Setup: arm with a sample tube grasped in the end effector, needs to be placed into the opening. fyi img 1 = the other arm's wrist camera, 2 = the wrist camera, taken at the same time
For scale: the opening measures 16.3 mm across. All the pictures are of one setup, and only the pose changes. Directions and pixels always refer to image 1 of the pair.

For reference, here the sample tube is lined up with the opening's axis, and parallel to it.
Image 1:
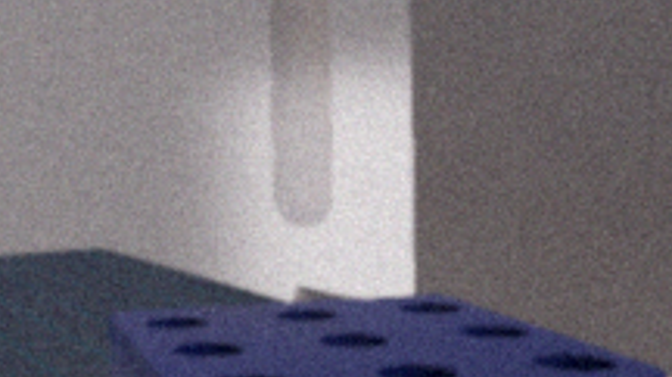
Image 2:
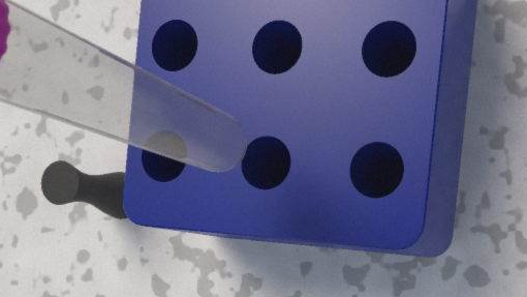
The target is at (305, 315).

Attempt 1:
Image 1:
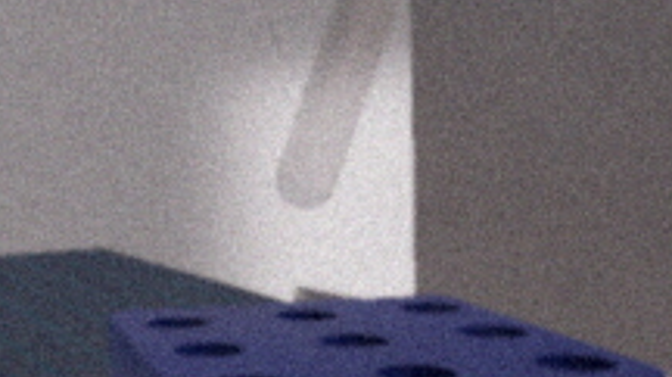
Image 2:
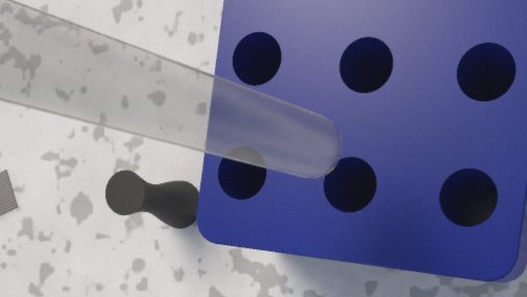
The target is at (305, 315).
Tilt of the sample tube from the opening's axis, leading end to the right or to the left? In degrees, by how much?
Left, 20 degrees

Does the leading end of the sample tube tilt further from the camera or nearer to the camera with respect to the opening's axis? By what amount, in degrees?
Nearer, 7 degrees

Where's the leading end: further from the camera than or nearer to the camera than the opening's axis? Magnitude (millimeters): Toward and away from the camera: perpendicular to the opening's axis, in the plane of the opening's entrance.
Nearer, 5.2 mm

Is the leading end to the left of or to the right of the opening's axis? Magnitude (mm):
Left, 1.8 mm

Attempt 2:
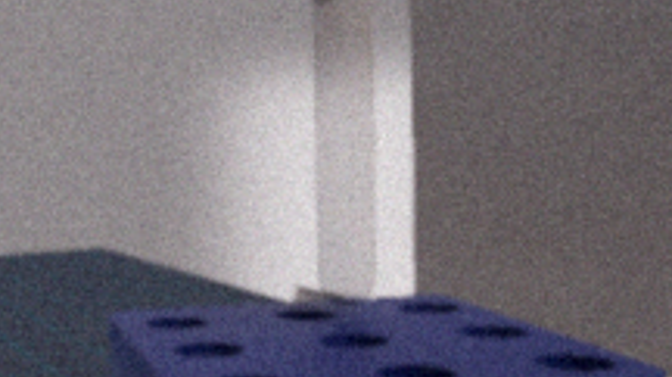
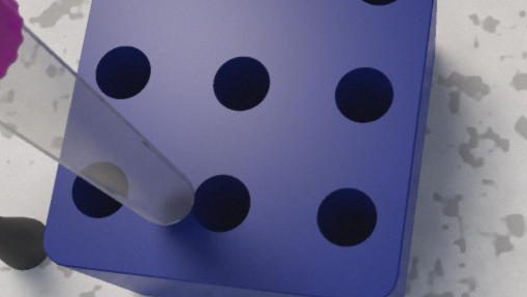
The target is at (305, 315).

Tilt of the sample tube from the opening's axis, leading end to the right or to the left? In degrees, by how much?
0 degrees

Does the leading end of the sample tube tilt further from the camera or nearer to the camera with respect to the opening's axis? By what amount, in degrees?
0 degrees

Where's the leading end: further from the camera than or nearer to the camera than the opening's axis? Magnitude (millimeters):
Further, 5.9 mm

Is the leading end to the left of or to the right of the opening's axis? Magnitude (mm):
Right, 11.0 mm

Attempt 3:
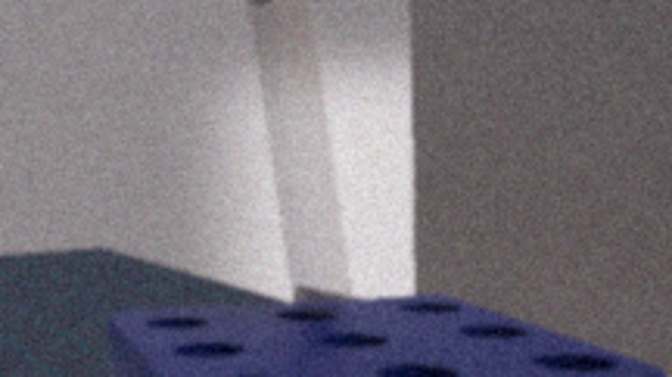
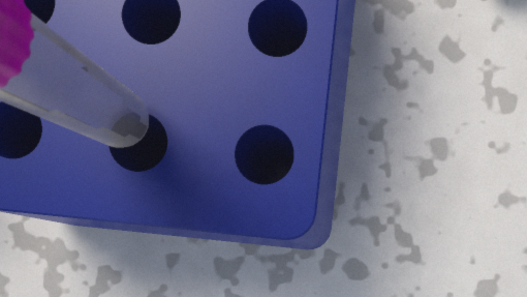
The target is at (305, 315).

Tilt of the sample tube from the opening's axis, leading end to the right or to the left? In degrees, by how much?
Right, 7 degrees

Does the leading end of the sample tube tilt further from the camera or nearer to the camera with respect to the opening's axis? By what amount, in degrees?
Nearer, 1 degree

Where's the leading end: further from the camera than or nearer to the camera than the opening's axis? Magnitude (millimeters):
Nearer, 3.5 mm

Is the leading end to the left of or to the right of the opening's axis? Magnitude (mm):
Right, 5.2 mm

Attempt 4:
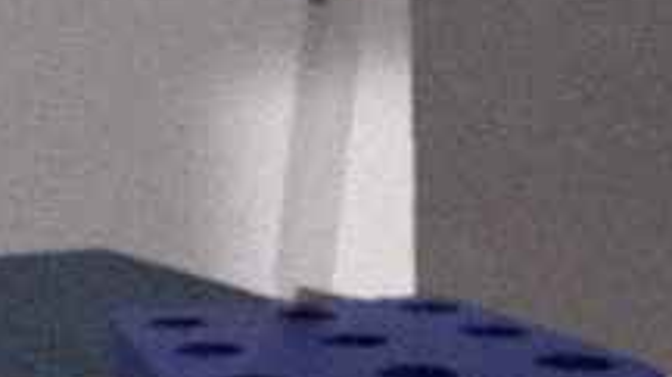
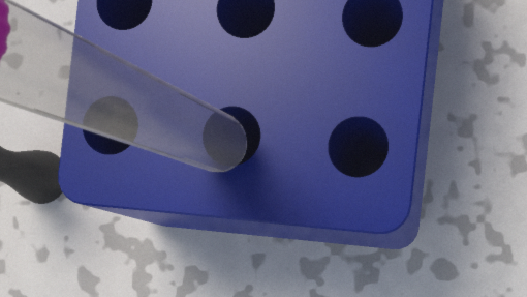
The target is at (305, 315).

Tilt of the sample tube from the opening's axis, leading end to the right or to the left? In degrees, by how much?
Left, 7 degrees

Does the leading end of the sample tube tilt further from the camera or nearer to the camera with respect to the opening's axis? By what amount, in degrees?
Nearer, 5 degrees

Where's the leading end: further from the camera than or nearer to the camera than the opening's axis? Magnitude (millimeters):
Further, 3.1 mm

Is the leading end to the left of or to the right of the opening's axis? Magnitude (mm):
Left, 1.4 mm
